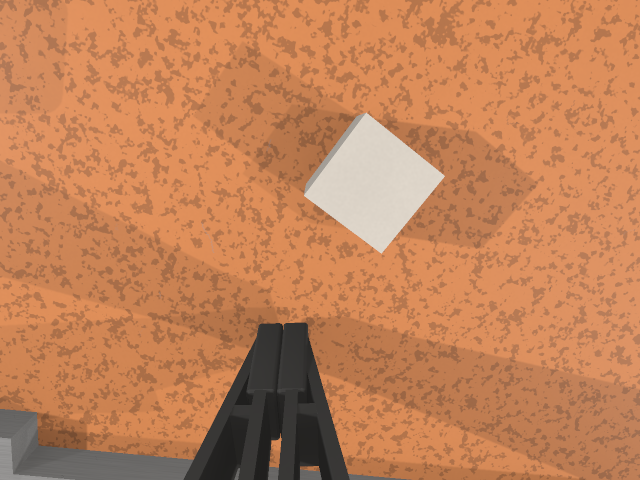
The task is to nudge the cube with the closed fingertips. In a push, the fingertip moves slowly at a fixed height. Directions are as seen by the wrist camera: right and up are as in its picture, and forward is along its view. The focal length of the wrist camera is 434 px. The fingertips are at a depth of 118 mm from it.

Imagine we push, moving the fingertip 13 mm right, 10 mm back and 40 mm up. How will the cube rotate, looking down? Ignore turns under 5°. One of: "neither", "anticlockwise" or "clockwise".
clockwise
